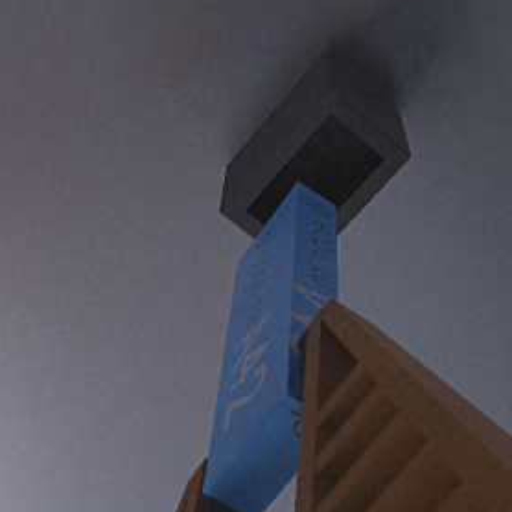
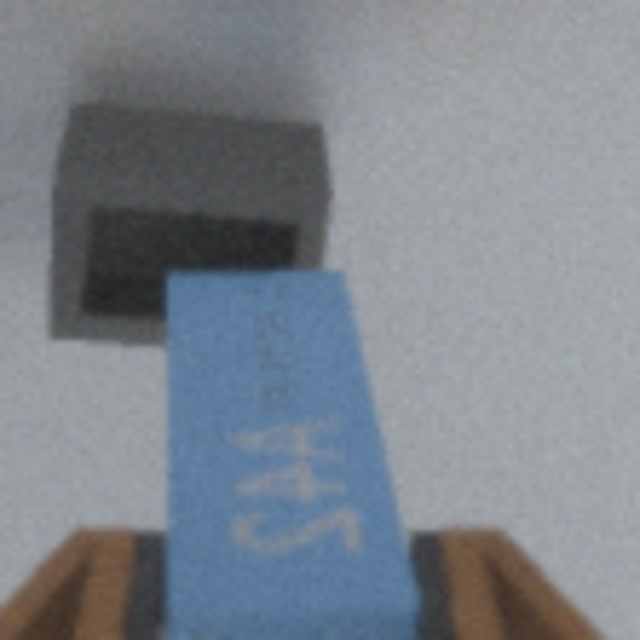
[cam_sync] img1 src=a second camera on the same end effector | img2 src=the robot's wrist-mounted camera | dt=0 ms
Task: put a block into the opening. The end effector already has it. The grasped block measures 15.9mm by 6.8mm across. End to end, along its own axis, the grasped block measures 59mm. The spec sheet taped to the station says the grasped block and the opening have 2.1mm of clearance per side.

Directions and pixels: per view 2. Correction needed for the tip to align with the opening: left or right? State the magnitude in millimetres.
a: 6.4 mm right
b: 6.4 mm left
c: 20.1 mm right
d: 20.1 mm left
b

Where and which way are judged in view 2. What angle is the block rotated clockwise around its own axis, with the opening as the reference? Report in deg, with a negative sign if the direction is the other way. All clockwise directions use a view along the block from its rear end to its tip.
-6

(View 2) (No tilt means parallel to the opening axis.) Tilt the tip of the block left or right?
Right

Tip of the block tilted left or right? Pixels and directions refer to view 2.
Left

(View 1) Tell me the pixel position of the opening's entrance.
(314, 185)

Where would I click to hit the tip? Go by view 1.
(286, 234)

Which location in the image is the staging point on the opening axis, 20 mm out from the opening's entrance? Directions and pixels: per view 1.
(315, 234)

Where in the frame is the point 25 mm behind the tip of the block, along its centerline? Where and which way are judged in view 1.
(280, 310)

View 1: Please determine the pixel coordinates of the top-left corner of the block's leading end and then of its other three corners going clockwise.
(297, 180), (335, 205), (274, 285), (237, 261)

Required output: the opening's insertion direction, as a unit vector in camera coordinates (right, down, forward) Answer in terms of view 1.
[0.02, -0.50, 0.86]

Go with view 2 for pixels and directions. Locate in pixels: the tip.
(256, 306)

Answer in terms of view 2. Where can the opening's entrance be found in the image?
(187, 269)

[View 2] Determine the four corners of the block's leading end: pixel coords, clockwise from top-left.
(167, 273), (344, 269), (343, 339), (169, 342)

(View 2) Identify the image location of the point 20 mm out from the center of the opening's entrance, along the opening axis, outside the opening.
(182, 352)

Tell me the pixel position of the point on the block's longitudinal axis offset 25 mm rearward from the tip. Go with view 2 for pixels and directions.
(268, 424)

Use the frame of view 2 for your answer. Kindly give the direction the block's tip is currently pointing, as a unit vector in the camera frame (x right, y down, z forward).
[-0.05, -0.49, 0.87]

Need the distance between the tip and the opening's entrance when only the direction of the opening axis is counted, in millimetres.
7.8

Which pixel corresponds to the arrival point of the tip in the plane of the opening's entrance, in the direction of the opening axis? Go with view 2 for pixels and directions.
(255, 275)

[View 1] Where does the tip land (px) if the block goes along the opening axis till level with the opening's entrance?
(286, 215)
